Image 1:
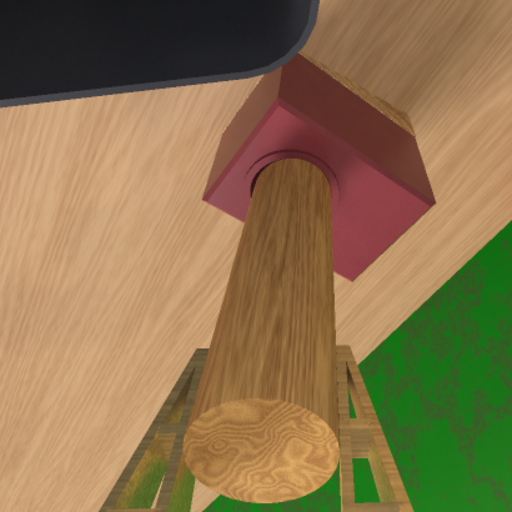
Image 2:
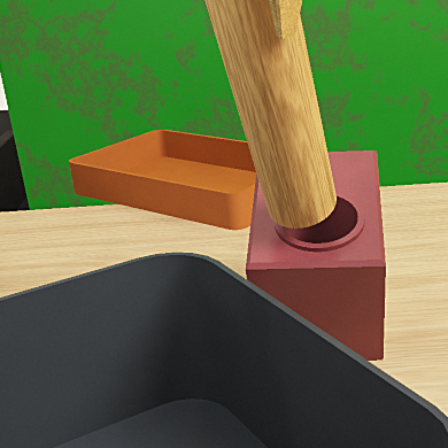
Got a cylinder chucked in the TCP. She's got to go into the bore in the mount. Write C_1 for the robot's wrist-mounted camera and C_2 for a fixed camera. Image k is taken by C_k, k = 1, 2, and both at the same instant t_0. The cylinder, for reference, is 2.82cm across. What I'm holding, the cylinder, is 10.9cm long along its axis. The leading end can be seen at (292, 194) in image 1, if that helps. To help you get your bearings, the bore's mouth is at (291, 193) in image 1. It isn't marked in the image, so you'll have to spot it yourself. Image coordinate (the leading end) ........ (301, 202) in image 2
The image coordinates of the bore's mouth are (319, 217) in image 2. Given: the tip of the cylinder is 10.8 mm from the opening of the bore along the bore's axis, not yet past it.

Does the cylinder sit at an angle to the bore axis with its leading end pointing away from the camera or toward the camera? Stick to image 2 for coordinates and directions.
Away
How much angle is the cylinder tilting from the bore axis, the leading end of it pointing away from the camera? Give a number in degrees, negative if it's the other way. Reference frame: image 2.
5
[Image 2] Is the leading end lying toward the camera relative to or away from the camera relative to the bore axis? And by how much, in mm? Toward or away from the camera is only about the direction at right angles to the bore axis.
2.9 mm toward
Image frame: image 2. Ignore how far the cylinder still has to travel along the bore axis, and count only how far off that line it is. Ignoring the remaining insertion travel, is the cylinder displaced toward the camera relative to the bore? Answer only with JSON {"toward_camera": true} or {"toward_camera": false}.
{"toward_camera": true}
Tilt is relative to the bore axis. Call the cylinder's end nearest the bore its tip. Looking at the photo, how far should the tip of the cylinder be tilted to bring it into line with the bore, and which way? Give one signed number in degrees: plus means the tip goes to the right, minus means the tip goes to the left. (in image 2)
-7°
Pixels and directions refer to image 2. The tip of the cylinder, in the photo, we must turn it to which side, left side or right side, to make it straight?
left
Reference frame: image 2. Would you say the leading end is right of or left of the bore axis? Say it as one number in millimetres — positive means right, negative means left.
-6.8
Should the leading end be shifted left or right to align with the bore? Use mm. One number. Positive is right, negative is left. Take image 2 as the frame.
6.8
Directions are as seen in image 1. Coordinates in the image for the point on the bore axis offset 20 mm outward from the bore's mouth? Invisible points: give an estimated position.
(288, 224)
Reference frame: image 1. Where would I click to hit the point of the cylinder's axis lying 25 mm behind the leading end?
(288, 227)
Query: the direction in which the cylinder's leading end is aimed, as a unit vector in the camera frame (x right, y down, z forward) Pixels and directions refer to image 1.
[-0.01, -0.46, 0.89]
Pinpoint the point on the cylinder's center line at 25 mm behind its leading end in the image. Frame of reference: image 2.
(290, 156)
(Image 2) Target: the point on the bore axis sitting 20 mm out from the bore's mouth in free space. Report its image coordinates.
(317, 179)
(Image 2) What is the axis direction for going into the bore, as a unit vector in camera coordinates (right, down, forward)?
[0.07, 0.72, 0.69]
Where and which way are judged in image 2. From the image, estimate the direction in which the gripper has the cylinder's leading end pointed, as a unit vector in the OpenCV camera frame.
[0.19, 0.64, 0.75]
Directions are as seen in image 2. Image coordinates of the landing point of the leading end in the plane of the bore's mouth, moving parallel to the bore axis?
(303, 223)
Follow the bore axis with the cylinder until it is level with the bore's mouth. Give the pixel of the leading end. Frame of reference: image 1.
(293, 178)
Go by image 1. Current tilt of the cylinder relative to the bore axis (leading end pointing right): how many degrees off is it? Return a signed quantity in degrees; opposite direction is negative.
1
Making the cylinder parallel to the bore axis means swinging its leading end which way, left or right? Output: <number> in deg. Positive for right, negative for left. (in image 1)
-1
